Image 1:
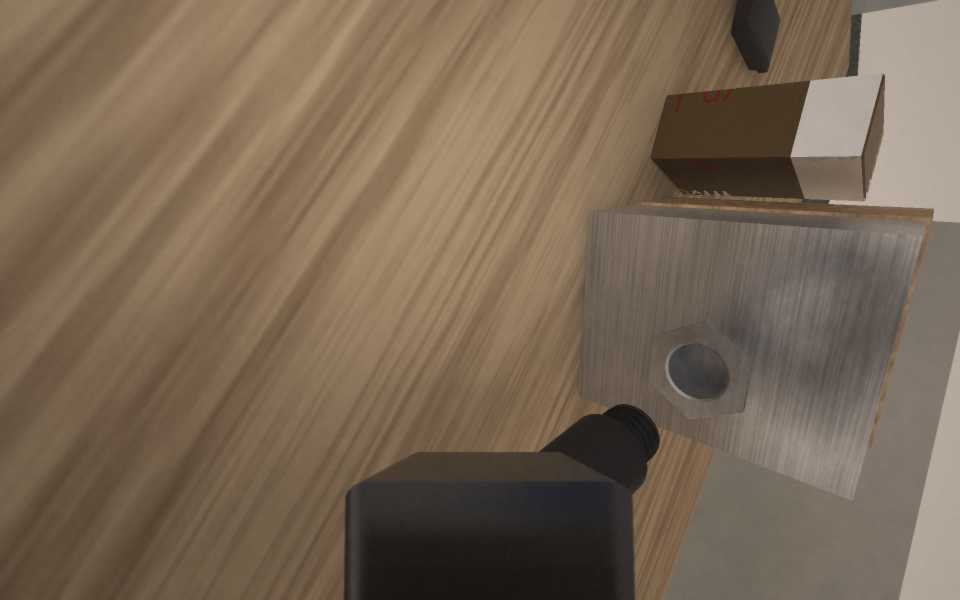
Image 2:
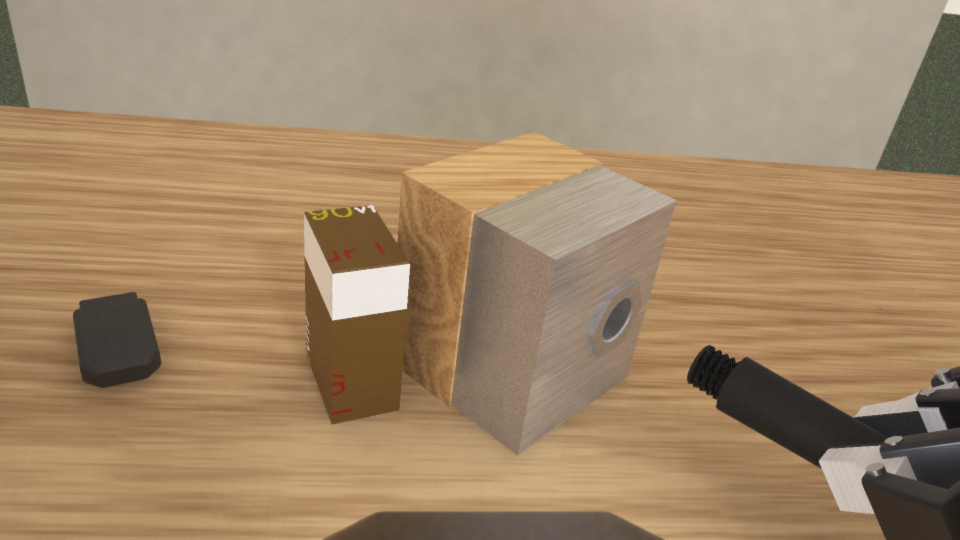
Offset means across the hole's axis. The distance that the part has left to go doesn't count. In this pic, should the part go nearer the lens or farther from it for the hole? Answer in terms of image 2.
Nearer
